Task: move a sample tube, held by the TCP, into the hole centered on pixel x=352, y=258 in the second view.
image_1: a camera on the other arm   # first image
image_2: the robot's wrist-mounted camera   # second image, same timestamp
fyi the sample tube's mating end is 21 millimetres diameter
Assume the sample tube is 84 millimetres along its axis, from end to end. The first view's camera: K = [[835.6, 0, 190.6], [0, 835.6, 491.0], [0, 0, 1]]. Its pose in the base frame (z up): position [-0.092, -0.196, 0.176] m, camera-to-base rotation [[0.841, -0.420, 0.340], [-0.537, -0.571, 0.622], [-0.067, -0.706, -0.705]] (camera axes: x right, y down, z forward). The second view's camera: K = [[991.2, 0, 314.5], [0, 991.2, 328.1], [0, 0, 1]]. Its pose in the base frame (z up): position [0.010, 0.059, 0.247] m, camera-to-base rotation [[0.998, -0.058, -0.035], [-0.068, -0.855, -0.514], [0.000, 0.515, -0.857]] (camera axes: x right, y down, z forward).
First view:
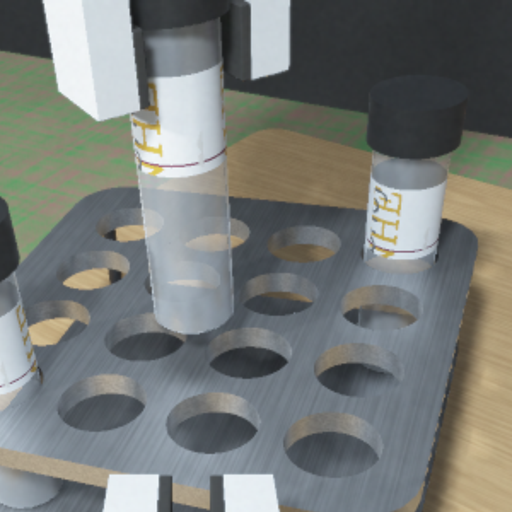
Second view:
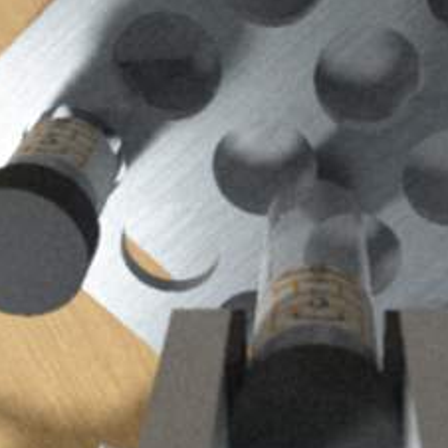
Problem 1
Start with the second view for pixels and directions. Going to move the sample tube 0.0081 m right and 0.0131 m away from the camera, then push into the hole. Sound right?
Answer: Yes. It's already straight, so go ahead.
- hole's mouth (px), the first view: (248,352)
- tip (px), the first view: (194,313)
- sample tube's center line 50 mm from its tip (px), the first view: (178,121)
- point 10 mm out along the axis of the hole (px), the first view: (247,320)
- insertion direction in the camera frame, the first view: [0.07, 0.71, 0.71]
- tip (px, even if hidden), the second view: (314,223)
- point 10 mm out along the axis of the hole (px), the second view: (353,279)
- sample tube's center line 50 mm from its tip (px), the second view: (314,340)
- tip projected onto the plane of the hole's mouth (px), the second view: (314,207)
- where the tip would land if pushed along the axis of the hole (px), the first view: (196,339)
